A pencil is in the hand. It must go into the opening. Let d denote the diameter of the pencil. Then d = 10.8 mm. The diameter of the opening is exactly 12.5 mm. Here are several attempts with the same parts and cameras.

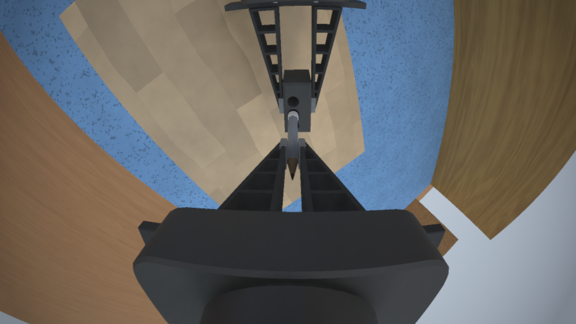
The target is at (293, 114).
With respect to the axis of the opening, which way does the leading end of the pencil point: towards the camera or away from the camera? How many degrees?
0 degrees

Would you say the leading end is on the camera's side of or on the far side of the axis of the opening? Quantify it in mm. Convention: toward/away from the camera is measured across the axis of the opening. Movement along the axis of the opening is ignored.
0.0 mm

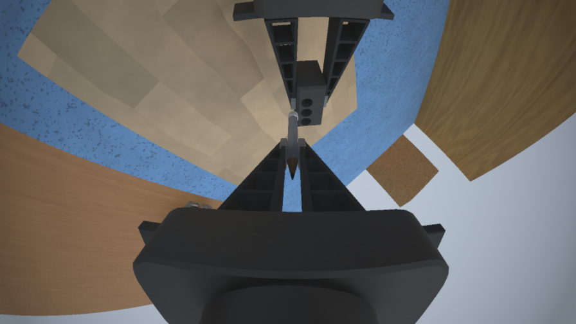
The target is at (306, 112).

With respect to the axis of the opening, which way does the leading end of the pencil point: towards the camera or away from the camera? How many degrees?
away, 19 degrees

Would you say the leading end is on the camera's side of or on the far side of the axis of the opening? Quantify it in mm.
camera's side, 3.2 mm

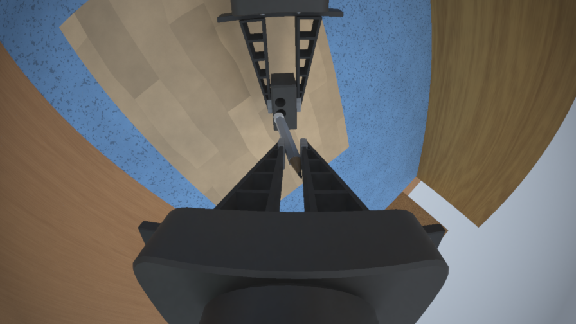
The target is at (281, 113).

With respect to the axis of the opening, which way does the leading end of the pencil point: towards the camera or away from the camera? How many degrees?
away, 1 degree

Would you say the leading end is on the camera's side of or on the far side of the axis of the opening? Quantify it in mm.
camera's side, 10.4 mm

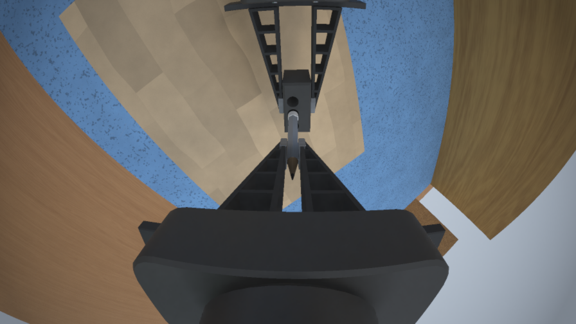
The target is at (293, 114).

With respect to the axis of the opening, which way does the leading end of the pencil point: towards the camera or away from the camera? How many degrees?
0 degrees

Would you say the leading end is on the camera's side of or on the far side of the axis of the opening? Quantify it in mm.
0.0 mm

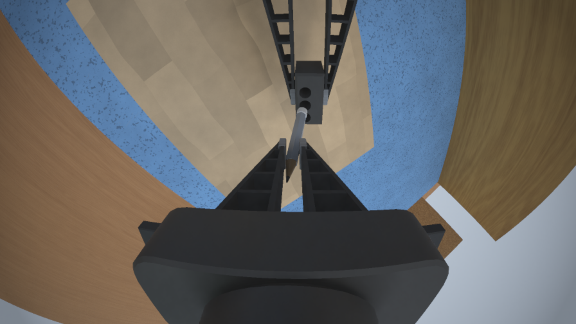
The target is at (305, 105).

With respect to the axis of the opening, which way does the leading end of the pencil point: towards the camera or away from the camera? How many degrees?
towards, 4 degrees

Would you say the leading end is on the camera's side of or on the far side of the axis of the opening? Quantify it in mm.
far side, 5.4 mm

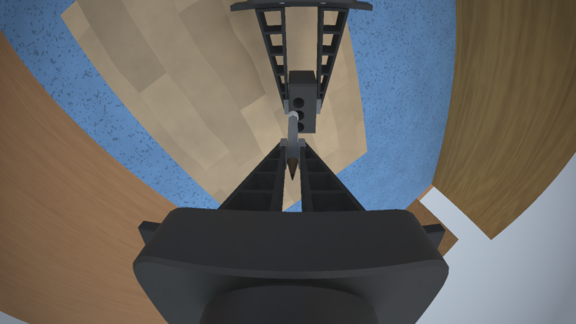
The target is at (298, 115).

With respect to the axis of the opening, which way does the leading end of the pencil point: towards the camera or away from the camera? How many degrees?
0 degrees

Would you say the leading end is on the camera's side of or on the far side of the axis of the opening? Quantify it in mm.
camera's side, 0.9 mm

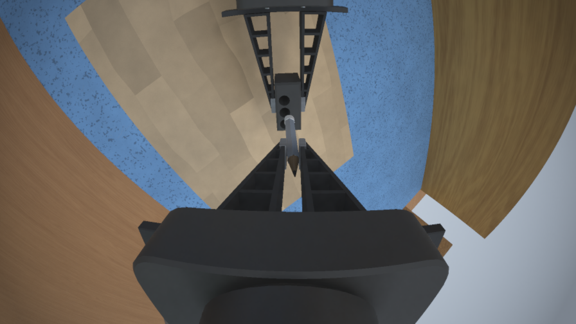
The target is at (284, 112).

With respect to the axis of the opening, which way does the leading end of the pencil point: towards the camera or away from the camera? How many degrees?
0 degrees

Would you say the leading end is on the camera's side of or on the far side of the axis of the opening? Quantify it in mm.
far side, 0.4 mm

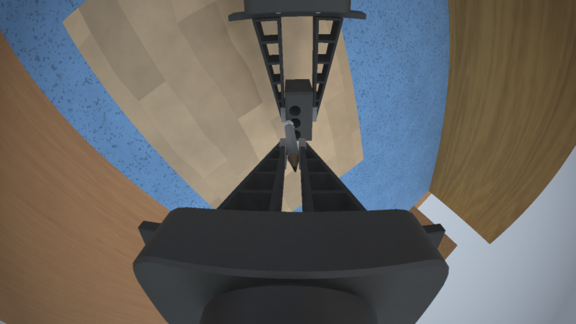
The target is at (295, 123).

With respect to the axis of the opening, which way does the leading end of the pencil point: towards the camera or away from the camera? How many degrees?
away, 8 degrees

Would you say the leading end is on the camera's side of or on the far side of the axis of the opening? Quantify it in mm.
far side, 1.1 mm
